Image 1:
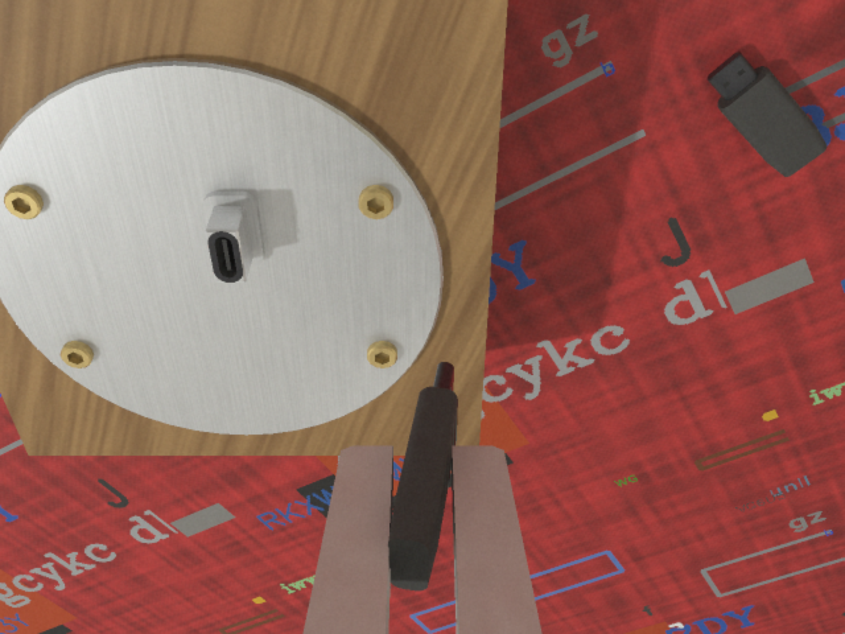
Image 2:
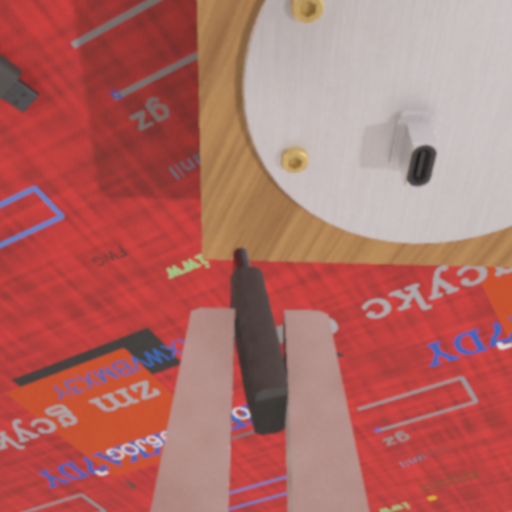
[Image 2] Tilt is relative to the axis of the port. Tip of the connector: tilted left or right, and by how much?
Left by 10°

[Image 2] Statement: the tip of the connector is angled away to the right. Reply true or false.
false

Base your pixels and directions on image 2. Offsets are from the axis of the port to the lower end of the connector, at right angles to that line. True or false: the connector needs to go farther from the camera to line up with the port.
True

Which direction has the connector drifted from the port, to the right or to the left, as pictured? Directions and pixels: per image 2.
It has drifted to the left.

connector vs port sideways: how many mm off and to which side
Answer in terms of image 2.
37.6 mm, left

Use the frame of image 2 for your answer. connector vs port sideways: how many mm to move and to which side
37.6 mm, right
